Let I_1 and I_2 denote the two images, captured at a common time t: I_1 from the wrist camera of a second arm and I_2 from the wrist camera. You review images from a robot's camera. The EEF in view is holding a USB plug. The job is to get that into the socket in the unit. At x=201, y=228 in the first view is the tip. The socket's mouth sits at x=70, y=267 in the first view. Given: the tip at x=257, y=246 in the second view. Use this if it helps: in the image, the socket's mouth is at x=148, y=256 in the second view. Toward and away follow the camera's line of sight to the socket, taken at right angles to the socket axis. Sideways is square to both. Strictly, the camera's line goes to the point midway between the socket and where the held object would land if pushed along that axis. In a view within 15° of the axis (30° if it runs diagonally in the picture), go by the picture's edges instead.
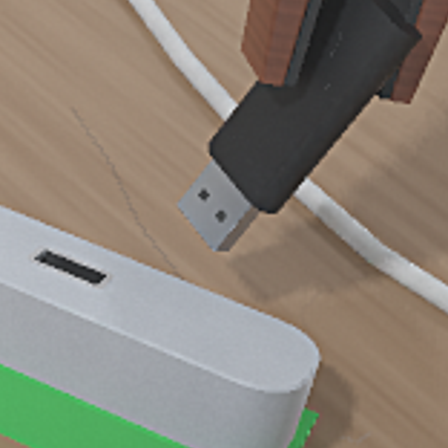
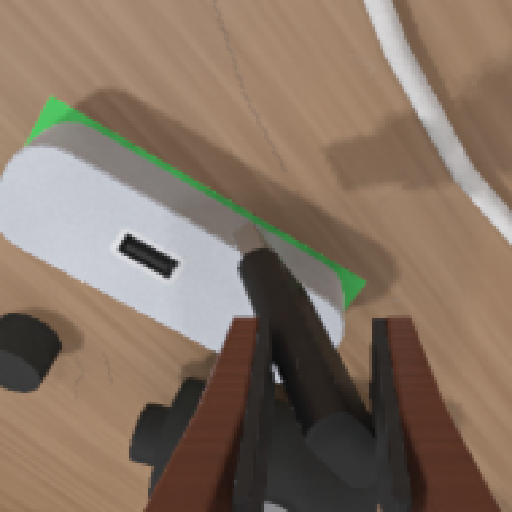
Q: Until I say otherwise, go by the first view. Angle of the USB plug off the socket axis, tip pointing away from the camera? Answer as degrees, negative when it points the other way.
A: 1.4
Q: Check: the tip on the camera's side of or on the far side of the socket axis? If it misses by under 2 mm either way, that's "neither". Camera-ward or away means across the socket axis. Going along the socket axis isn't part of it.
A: Far side
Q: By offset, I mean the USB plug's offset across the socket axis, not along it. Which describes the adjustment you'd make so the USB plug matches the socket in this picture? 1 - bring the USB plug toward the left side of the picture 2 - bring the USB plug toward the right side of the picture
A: 1
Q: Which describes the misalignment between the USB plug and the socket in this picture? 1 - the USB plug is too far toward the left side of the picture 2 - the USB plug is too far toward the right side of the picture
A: 2
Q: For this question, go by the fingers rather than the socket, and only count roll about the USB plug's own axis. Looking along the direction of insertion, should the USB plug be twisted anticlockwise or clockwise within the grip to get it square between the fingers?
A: clockwise
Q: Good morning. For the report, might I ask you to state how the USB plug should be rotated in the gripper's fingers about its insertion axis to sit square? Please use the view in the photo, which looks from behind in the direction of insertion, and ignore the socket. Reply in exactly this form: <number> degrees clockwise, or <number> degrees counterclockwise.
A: 29.7 degrees clockwise
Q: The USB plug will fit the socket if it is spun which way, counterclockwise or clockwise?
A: counterclockwise
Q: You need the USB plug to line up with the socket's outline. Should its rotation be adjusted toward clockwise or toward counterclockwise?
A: It should be adjusted toward counterclockwise.
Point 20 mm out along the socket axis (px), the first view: x=96, y=165
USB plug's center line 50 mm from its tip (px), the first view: x=376, y=10
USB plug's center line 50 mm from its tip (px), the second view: x=347, y=443
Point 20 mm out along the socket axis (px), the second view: x=122, y=307
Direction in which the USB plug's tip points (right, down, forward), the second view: [-0.32, -0.51, 0.80]
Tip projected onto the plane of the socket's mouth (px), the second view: x=260, y=230
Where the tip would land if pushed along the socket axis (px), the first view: x=191, y=265
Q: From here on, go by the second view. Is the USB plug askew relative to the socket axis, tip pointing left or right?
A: Left
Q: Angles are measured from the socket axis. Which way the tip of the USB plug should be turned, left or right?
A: It should be turned to the right.
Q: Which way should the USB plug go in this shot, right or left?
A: It should go left.
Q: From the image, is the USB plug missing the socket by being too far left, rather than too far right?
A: No
